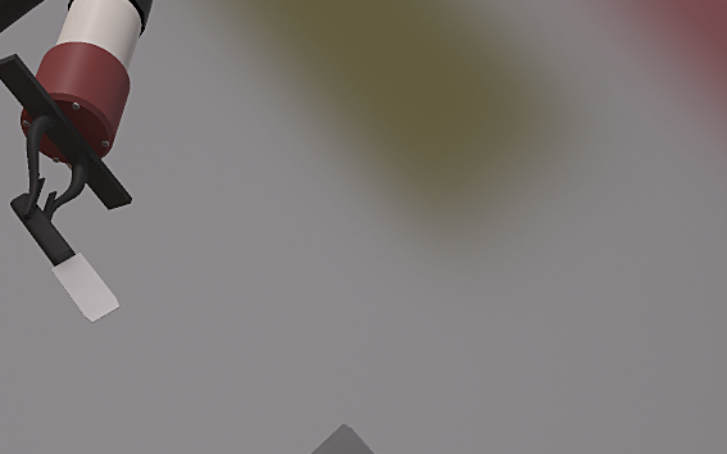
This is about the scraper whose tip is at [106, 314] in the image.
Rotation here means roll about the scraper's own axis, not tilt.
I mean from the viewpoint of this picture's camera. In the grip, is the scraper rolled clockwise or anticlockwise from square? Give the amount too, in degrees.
12 degrees clockwise
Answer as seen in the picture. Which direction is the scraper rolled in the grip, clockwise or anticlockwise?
Clockwise
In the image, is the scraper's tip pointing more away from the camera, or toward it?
Toward
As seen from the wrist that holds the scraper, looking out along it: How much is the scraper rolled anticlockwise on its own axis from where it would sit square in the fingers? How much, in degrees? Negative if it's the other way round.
12
